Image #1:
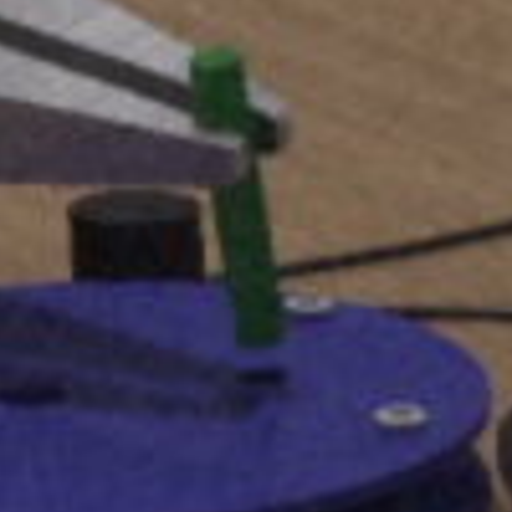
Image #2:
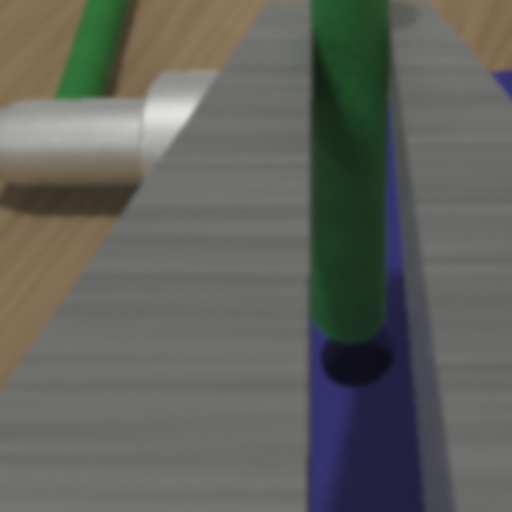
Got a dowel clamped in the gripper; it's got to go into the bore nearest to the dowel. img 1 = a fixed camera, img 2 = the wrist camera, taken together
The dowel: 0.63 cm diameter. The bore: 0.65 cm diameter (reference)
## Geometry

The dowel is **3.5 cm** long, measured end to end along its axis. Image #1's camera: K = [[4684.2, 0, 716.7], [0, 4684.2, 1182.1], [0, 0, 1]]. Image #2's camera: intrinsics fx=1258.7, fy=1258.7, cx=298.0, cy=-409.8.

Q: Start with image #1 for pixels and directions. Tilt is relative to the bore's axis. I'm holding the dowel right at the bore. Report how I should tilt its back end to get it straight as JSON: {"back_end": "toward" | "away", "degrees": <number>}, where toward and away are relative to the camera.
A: {"back_end": "away", "degrees": 7.8}
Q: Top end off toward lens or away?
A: toward
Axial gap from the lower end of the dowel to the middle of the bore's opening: 4.6 mm
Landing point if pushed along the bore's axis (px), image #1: (262, 376)
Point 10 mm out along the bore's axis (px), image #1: (259, 294)
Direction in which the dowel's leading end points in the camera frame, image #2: [0.01, 0.96, 0.27]
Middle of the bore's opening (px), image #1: (262, 376)
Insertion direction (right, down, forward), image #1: [0.00, 0.89, 0.45]
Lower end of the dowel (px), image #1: (261, 338)
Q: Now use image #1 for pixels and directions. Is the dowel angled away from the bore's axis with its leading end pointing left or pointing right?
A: Right
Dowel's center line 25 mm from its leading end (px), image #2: (349, 57)
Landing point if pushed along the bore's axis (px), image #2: (357, 354)
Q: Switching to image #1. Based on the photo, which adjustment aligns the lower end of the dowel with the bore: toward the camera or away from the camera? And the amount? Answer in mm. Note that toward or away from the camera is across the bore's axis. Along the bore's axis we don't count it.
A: 0.0 mm
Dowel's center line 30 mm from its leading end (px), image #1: (221, 100)
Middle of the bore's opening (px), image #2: (357, 354)
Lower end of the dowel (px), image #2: (348, 311)
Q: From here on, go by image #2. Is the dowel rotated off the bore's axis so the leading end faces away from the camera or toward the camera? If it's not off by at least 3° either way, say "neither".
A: neither
